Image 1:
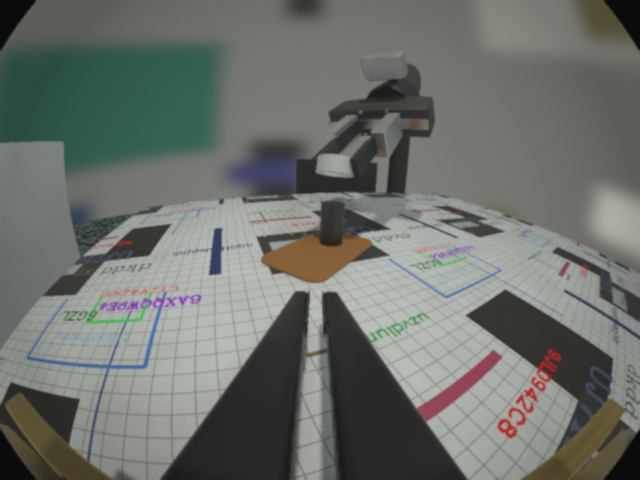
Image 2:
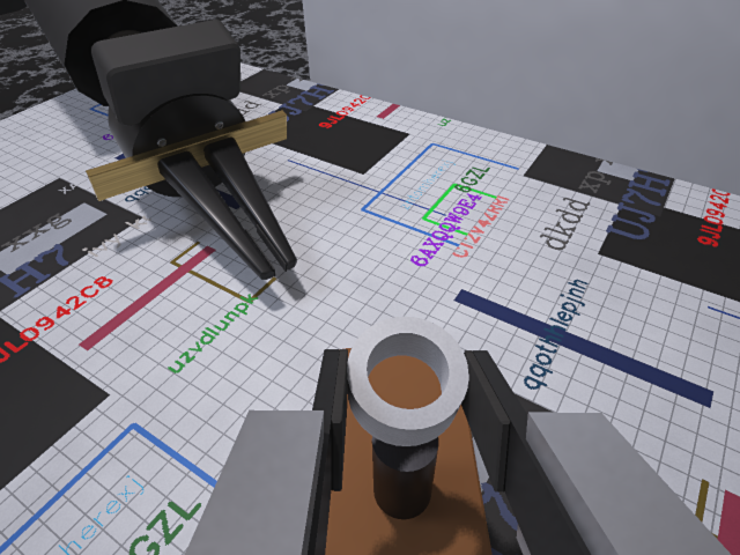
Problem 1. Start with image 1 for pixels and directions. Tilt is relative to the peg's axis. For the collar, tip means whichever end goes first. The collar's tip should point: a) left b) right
b
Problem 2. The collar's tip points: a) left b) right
a
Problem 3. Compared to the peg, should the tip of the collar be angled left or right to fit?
Right.
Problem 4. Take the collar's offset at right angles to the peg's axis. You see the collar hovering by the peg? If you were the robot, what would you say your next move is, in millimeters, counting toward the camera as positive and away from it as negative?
-2 mm
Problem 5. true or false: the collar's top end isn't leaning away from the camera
false
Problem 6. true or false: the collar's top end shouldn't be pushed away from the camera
true
